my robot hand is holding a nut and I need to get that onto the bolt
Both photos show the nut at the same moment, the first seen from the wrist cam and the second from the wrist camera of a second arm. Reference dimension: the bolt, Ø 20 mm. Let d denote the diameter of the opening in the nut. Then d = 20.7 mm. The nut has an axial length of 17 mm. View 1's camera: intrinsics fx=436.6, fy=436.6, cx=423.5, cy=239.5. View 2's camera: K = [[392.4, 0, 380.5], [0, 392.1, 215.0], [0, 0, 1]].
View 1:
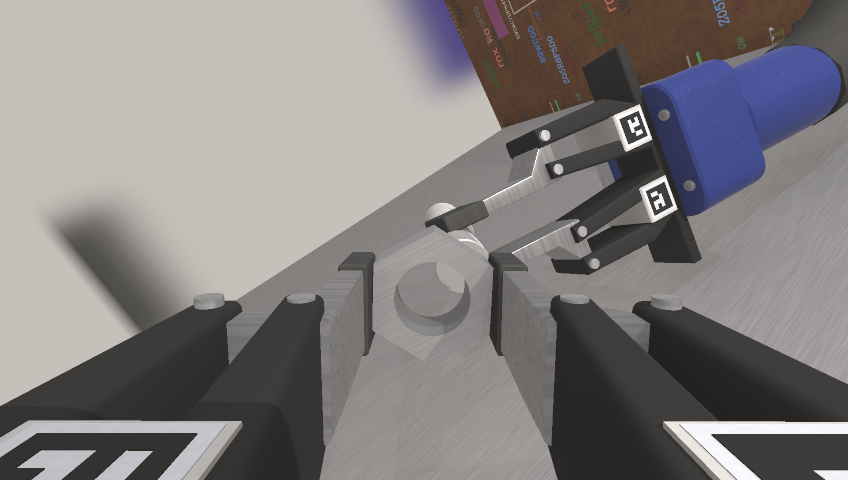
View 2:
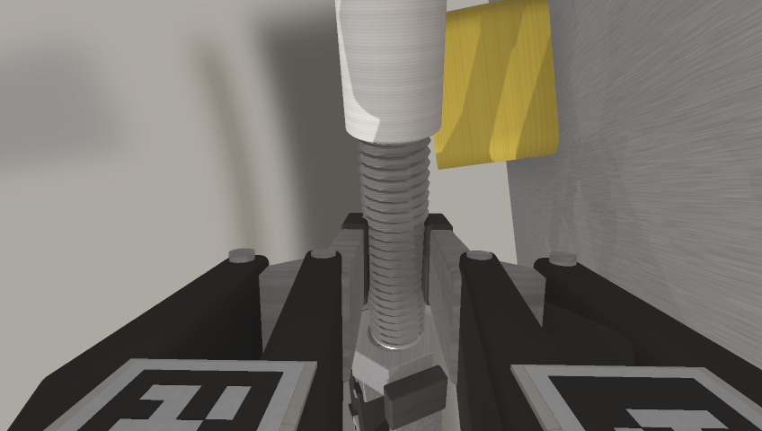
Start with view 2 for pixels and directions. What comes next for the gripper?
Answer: Move the nut 1.8 mm right and 11.2 mm toward the camera. Then guide it straight on.
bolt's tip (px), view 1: (463, 267)
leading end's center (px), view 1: (431, 284)
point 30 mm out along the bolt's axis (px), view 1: (473, 289)
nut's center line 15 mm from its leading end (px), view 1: (432, 297)
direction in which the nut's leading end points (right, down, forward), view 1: [0.00, -0.14, 0.99]
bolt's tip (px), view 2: (397, 328)
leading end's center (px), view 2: (392, 331)
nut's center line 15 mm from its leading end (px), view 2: (393, 356)
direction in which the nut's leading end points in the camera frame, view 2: [-0.04, -0.86, -0.51]
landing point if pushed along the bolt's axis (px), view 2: (392, 306)
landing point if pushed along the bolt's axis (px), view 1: (430, 274)
